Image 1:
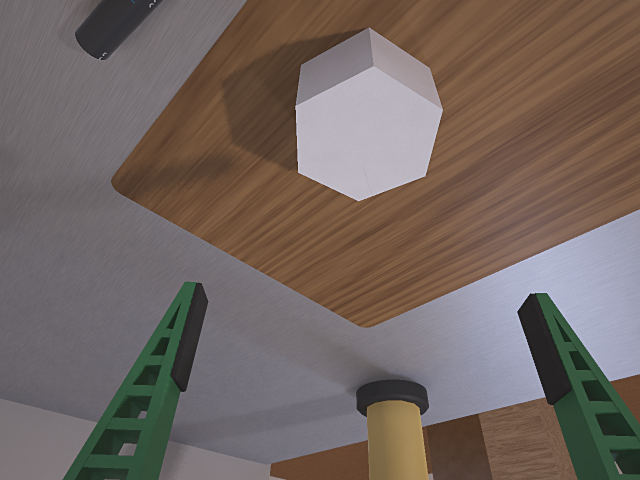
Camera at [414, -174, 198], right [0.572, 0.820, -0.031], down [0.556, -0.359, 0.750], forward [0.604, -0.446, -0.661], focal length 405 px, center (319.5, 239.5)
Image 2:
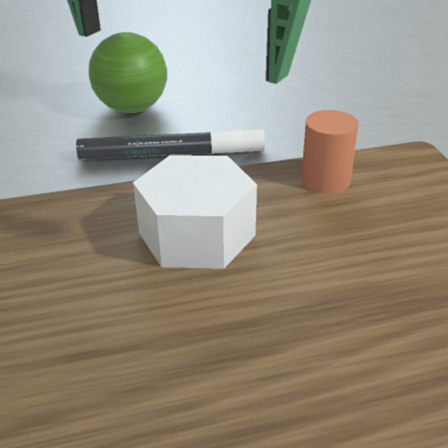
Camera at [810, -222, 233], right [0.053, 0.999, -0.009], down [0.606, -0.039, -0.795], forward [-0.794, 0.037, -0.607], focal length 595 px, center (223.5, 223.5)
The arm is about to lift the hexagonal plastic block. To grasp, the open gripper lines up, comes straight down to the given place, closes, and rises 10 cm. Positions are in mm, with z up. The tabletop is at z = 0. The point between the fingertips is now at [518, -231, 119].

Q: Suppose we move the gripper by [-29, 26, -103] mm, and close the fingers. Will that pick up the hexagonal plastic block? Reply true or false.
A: false

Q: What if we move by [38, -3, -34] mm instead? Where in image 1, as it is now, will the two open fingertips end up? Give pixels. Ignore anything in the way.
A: [277, 272] and [515, 280]

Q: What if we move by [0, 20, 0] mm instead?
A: [248, 273] and [588, 283]

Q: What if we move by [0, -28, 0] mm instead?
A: [154, 314] and [445, 323]

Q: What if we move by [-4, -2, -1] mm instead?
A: [194, 286] and [514, 296]

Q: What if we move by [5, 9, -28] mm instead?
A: [245, 230] and [528, 239]

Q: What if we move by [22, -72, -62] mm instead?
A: [170, 256] and [366, 262]

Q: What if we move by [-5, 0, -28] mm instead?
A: [211, 225] and [497, 233]
